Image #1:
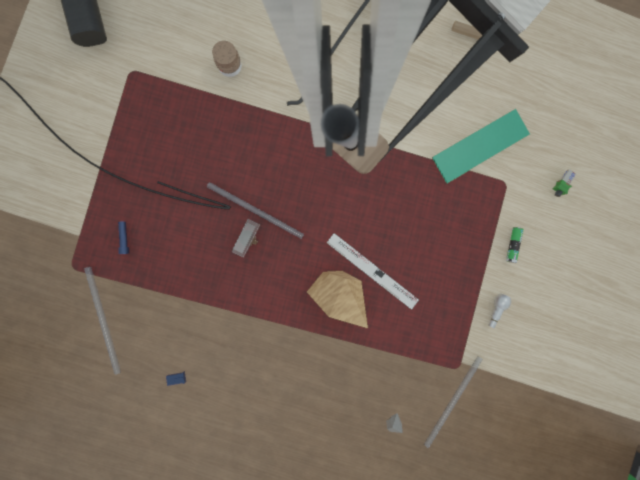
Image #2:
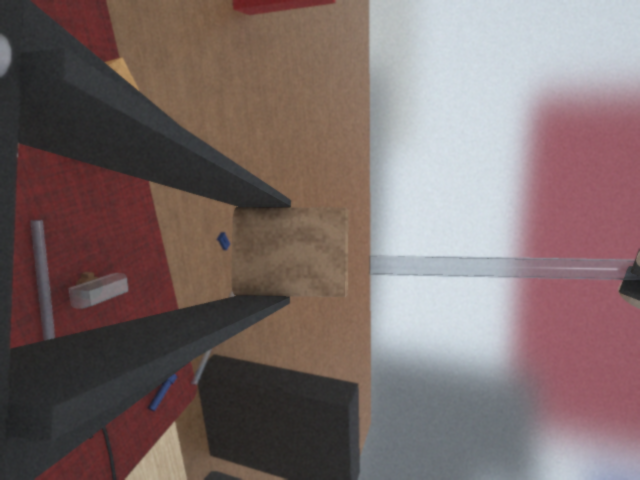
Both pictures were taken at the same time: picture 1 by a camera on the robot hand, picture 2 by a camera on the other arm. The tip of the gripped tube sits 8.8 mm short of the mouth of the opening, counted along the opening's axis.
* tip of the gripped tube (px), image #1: [350, 141]
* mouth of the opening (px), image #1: [350, 142]
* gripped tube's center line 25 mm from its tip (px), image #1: [350, 140]
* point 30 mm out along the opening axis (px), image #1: [350, 141]
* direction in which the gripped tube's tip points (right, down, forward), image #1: [0.08, -0.26, 0.96]
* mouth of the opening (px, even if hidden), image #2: [347, 263]
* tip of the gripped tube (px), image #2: [369, 264]
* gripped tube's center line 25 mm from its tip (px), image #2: [433, 266]
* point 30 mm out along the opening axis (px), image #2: [423, 264]
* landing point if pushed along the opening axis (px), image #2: [347, 264]
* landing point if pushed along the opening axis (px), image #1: [350, 141]
